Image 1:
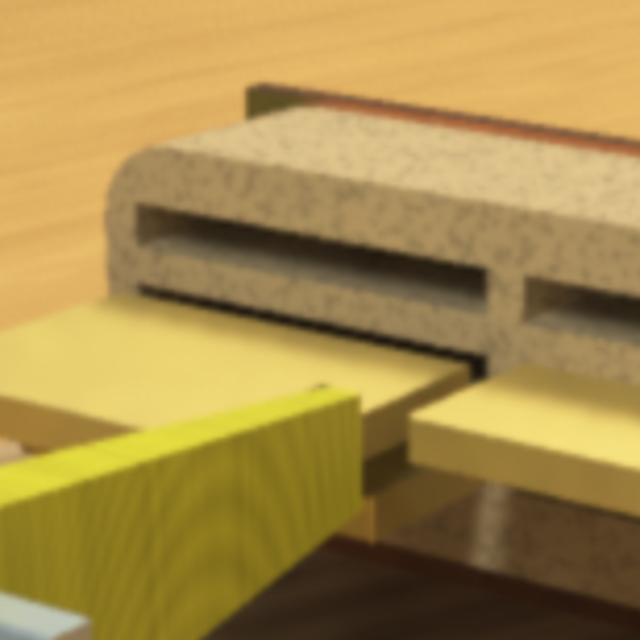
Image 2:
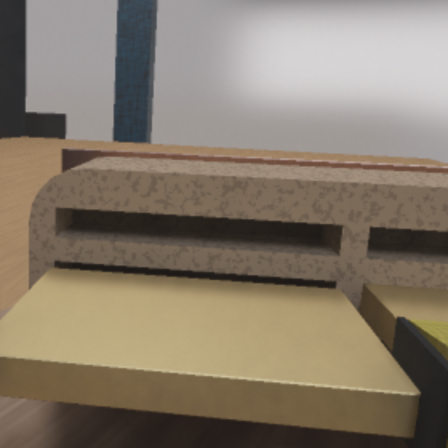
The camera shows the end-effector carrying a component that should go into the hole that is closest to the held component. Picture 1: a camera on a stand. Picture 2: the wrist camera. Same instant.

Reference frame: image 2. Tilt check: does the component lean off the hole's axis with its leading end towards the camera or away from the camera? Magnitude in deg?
towards, 0.4°
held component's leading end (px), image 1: (288, 348)
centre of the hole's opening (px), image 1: (306, 340)
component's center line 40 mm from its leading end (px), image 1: (96, 425)
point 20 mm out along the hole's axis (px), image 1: (216, 375)
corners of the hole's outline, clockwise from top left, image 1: (137, 282), (488, 355), (487, 403), (139, 327)
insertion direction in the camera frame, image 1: [0.52, -0.29, 0.80]
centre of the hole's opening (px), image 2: (190, 285)
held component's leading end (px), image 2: (190, 292)
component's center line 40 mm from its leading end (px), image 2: (184, 379)
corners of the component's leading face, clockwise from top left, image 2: (50, 267), (340, 288), (336, 318), (50, 295)
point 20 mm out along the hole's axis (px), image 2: (188, 317)
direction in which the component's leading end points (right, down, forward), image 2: [0.12, -0.18, 0.98]
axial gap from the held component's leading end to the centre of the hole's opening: 4.1 mm
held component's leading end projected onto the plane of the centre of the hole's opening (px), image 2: (190, 286)
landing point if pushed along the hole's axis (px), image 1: (306, 341)
